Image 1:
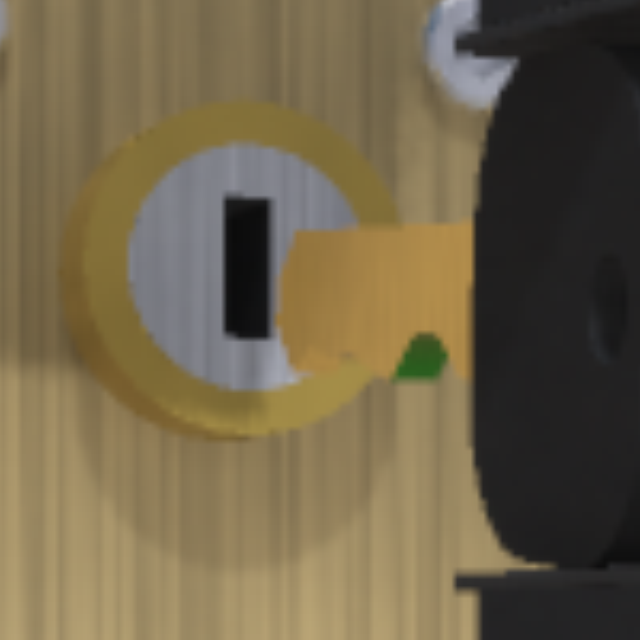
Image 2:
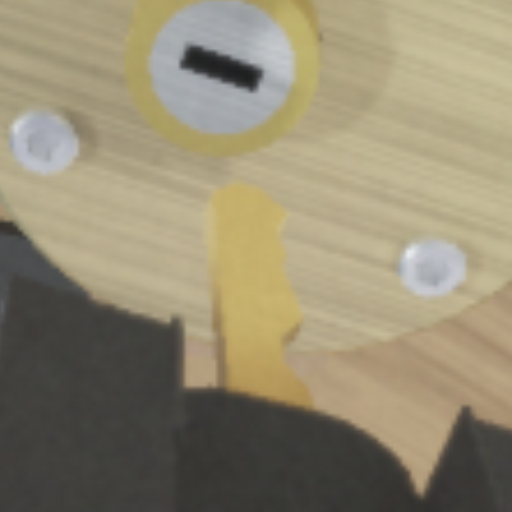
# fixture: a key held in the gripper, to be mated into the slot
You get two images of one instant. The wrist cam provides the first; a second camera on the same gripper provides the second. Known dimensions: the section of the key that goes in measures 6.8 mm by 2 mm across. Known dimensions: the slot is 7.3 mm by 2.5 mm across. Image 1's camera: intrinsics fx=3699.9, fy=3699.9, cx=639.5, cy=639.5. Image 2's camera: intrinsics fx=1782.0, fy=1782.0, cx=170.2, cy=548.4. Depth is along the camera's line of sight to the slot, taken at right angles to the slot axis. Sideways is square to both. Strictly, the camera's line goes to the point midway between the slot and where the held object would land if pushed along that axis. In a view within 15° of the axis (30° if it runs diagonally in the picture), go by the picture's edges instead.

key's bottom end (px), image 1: [297, 305]
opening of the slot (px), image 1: [249, 267]
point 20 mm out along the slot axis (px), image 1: [358, 227]
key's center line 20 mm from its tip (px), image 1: [426, 307]
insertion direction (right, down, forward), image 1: [-0.35, 0.00, 0.94]
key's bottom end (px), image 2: [245, 195]
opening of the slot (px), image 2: [221, 67]
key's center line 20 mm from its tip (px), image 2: [261, 332]
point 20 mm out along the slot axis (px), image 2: [212, 175]
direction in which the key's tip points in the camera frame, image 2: [-0.03, -0.66, 0.75]
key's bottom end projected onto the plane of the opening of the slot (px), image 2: [250, 101]
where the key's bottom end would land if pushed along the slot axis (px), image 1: [208, 333]
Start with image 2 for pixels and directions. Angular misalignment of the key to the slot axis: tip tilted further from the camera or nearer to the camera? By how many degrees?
nearer, 1°
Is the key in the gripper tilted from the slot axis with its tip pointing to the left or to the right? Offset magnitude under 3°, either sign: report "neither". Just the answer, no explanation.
left
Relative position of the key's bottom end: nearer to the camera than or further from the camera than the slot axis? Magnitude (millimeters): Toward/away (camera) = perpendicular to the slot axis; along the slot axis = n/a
further, 3 mm
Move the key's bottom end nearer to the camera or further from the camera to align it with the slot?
nearer
